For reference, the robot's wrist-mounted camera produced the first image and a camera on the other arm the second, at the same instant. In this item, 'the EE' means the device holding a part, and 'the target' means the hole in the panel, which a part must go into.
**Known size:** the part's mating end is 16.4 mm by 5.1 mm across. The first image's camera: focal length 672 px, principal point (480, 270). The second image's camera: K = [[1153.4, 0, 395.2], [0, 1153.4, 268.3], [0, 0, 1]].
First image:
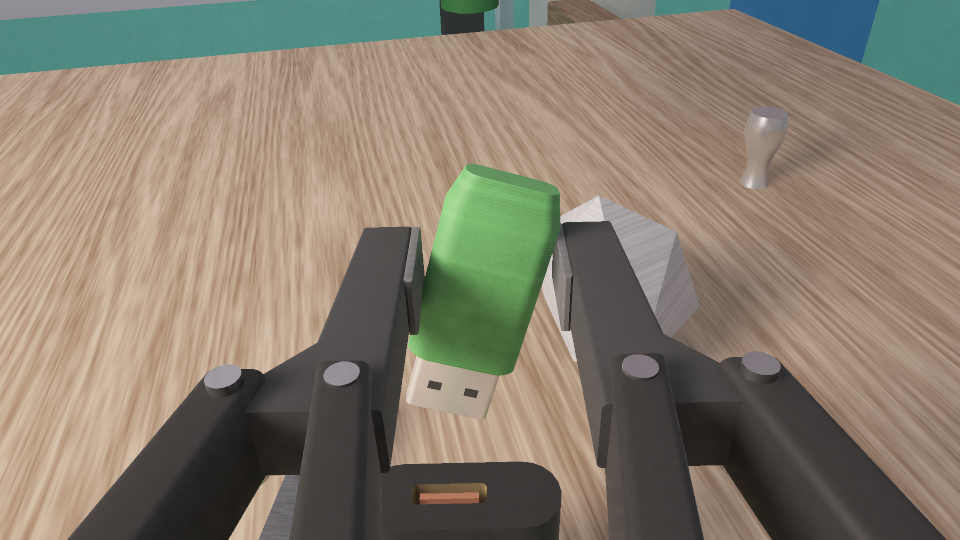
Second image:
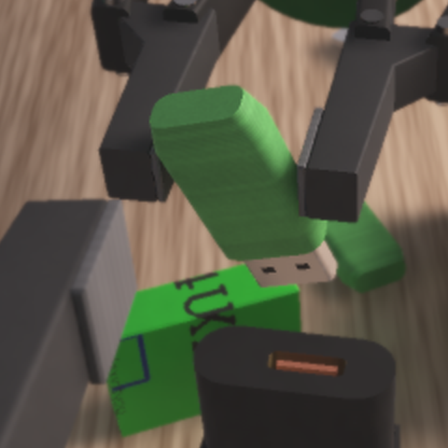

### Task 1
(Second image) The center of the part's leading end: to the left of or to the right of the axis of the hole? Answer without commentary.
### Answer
Left

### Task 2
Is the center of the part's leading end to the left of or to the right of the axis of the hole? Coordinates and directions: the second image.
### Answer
Left

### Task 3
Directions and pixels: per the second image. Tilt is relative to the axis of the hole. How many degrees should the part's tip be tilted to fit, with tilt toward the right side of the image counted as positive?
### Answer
-19°

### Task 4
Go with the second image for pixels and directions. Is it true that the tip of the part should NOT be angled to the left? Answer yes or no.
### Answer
no

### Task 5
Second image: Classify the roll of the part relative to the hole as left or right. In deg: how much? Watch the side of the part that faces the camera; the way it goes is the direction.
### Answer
0°

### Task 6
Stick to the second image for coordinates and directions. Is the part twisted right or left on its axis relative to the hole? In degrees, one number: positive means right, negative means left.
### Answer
0

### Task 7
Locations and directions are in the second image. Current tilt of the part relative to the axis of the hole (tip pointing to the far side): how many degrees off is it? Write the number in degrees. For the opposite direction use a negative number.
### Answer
7

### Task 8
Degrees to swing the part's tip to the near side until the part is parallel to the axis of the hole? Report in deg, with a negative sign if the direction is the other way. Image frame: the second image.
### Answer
7
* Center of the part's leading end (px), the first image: (446, 405)
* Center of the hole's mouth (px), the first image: (449, 493)
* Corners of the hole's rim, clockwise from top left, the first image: (412, 484), (486, 482), (486, 502), (410, 504)
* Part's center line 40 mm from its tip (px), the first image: (500, 221)
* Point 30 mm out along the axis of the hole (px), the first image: (440, 395)
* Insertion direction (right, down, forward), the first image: [0.03, 0.83, 0.56]
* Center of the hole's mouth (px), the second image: (306, 363)
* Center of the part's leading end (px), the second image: (297, 274)
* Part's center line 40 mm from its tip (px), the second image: (215, 138)
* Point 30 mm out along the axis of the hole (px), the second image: (302, 260)
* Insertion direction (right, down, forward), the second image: [-0.02, 0.73, 0.68]
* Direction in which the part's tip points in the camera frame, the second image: [0.29, 0.59, 0.75]
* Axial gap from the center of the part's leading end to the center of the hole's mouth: 27 mm
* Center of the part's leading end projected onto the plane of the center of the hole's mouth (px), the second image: (302, 365)
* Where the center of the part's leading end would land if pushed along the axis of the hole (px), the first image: (452, 490)
